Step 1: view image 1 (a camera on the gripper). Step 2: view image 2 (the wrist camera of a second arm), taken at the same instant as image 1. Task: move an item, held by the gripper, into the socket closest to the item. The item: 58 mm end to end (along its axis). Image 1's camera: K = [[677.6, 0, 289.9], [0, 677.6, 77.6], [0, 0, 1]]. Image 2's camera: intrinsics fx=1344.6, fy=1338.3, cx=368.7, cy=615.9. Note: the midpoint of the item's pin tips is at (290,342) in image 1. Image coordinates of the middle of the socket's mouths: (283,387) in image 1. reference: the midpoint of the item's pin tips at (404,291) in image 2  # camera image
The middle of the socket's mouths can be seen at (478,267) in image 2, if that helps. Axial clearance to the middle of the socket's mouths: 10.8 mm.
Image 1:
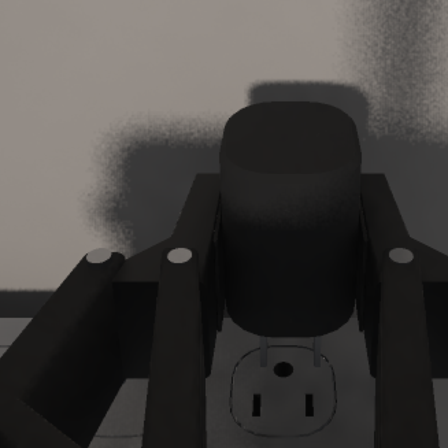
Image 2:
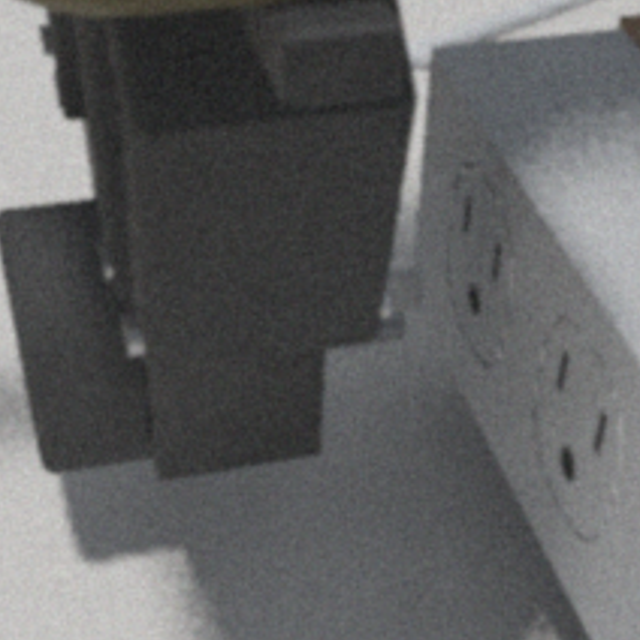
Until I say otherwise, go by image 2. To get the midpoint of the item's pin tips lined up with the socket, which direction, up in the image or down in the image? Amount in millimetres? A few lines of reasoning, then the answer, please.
Tip at (404,291), socket at (478,267)
Gap along the axis ≈ 10.8 mm
Pushed straight in, it lands at (471,282)
Its miss has a component of 14.1 px down in the image
Scale that way ≈ 6.75 px/mm
Offset = 14.1 / 6.75 = 2.1 mm
Answer: 2.1 mm up
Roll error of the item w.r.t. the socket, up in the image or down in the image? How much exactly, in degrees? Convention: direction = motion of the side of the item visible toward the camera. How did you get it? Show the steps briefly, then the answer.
Across its tip, its midline runs from (401,335) to (408,245)
Matched to the socket, that would run from (401,335) to (408,245)
So it's rolled about 0°
Answer: 0 degrees
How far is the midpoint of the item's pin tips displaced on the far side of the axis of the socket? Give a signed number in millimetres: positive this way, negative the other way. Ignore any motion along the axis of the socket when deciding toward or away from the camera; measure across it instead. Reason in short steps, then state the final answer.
Image 2: tip at (404,291), socket at (478,267)
Image 1: tip at (290,342), socket at (283,387)
Let g be the gap along the axis, d the offset away from image 2's camera, and s the offset downward in image 2
s ≈ 2.1 mm
In image 2 it looks 11.4 mm out along the axis: 0.94 g + 0.33 d = 11.4
In image 1 it looks 1.8 mm across the axis (right is positive): 0.81 d - 0.59 s = 1.8
Solving: g = 10.8 mm, d = 3.8 mm
Answer: +3.8
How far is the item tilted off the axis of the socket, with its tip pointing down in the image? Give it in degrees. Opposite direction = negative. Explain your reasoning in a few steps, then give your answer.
Tip at (404,291)
50 mm back along its center line: (73,339)
If it were straight, that would be at (73,339)
The difference has a component of 0.0 px up in the image
At about 7.14 px/mm, that's 0.0 / 7.14 = 0.0 mm
Its tail end leans asin(0.0 / 50) = 0° that way
Answer: 0
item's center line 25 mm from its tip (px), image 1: (290,259)
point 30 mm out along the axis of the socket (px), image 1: (282,290)
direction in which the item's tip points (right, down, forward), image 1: [0.00, 0.92, 0.38]
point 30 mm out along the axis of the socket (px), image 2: (284,294)
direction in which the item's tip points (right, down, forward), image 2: [0.96, -0.19, 0.22]
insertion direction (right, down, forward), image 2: [0.96, -0.19, 0.22]
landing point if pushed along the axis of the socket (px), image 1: (290,375)
